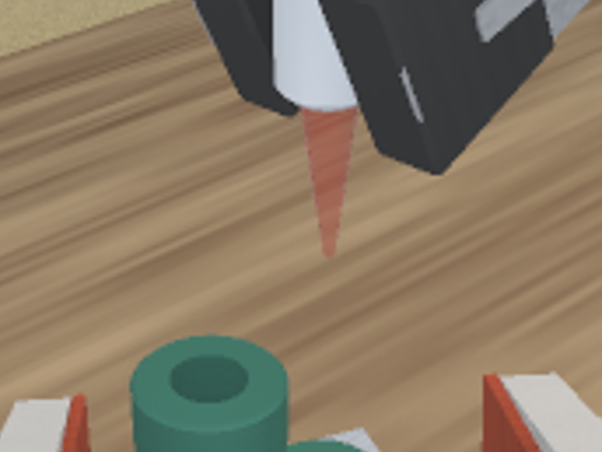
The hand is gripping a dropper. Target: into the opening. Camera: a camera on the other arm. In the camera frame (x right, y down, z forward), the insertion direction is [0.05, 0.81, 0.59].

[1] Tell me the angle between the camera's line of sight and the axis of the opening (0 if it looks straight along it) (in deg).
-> 53 deg
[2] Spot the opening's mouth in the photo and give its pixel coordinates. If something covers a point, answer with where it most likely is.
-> (208, 378)
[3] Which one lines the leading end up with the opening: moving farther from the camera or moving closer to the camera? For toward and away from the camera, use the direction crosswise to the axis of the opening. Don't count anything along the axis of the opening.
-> Closer
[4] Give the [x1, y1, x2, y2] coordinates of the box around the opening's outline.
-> [169, 355, 248, 403]
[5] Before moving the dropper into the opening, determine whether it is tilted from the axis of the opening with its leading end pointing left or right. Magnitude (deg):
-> Right, 2 deg
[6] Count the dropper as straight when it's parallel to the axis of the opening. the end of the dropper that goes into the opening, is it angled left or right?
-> right
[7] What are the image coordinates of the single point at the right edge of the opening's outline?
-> (248, 378)
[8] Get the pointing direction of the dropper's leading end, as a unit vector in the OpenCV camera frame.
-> [0.09, 0.75, 0.66]
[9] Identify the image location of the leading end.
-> (328, 253)
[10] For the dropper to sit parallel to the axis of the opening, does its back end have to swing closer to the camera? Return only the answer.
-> No
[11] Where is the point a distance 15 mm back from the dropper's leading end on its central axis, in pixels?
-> (329, 114)
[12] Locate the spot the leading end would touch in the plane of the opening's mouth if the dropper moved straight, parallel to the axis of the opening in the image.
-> (326, 308)
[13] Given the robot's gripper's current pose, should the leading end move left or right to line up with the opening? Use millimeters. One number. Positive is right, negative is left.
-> -10.9
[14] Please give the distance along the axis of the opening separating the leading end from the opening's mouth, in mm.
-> 6.1 mm
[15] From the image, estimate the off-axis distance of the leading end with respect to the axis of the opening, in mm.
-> 15.7 mm
